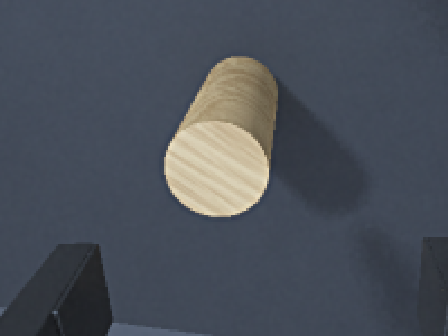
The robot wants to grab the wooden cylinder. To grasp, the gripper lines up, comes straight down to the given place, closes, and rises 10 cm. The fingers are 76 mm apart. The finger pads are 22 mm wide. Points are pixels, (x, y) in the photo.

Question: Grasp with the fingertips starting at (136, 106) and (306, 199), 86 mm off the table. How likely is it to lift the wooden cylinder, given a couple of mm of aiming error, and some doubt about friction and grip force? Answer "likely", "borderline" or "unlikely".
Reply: likely
